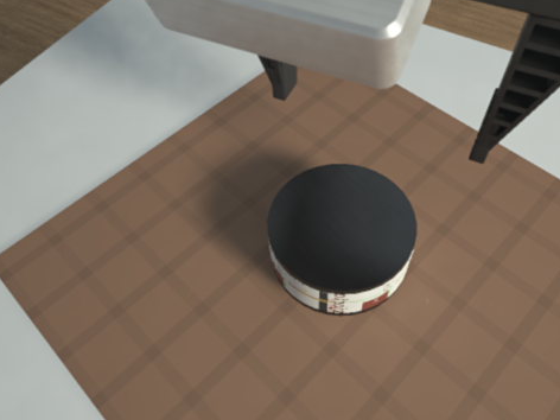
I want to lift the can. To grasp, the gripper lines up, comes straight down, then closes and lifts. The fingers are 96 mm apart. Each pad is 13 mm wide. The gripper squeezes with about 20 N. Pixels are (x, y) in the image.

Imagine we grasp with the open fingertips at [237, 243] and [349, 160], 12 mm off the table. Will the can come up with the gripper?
No.
